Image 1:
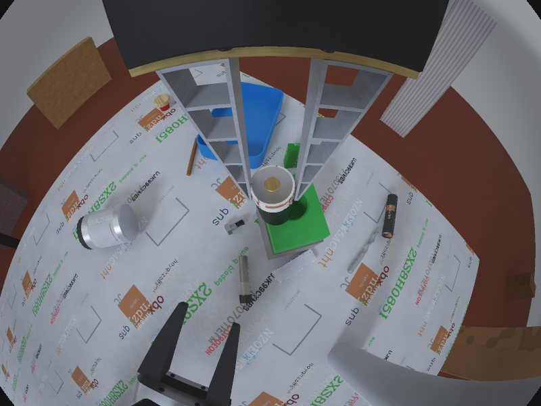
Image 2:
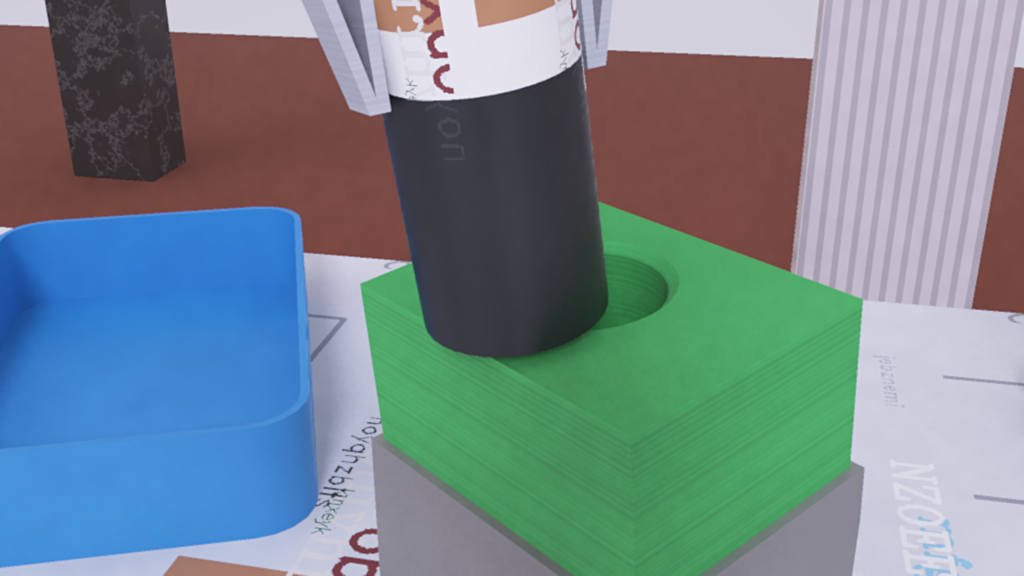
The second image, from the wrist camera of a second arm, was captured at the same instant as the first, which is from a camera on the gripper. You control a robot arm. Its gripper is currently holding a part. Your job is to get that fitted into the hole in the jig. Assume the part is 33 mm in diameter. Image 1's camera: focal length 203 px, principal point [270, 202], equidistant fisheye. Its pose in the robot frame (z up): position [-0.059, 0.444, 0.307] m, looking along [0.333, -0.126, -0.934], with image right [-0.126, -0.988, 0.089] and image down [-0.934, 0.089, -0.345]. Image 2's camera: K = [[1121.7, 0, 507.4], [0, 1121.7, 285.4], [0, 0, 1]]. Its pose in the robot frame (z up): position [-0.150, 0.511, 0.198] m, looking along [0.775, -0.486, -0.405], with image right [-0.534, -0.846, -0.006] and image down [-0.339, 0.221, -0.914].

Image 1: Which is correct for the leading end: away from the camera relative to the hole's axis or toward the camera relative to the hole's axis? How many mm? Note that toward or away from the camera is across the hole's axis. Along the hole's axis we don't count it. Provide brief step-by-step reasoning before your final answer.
Image 1: leading end at [275, 209], hole at [291, 203]
Image 2: leading end at [516, 308], hole at [578, 282]
Let g be the gap along the axis, d the offset away from image 1's camera, and s the offset to the right in image 1
s ≈ -14.5 mm
In image 1 it looks -10.6 mm out along the axis: 0.34 g + 0.94 d + 0.1 s = -10.6
In image 2 it looks -4.0 mm out along the axis: 0.89 g + 0.44 d + 0.12 s = -4.0
Solving: g = 2.8 mm, d = -10.7 mm
Answer: 10.7 mm toward

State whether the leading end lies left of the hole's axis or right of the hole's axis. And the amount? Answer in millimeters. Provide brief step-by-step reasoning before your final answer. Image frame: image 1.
Leading end at [275, 209], hole at [291, 203]
Gap along the axis ≈ 2.8 mm
Pushed straight in, it lands at [275, 210]
Its miss has a component of 14.2 px left
Scale that way ≈ 0.98 px/mm
Offset = 14.2 / 0.98 = 14.5 mm
Answer: 14.5 mm left

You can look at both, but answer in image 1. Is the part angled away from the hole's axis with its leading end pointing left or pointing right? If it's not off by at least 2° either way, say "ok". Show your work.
Leading end at [275, 209]
50 mm back along its center line: [273, 190]
If it were straight, that would be at [277, 190]
The difference has a component of 4.3 px left
At about 1.29 px/mm, that's 4.3 / 1.29 = 3.3 mm
Its back end leans asin(3.3 / 50) = 4° that way, so its leading end points right
Answer: Right

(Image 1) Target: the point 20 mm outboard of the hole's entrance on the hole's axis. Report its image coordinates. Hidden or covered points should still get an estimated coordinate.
[293, 196]

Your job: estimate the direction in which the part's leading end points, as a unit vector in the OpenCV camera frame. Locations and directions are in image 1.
[0.07, 0.33, 0.94]

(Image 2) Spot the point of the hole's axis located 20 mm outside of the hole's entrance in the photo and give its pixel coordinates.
[573, 184]

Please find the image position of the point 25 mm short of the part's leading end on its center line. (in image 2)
[496, 179]

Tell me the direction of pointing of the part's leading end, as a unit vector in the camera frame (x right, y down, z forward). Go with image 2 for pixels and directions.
[0.14, 0.87, 0.48]

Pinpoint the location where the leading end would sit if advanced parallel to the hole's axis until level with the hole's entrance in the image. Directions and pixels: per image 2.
[517, 322]
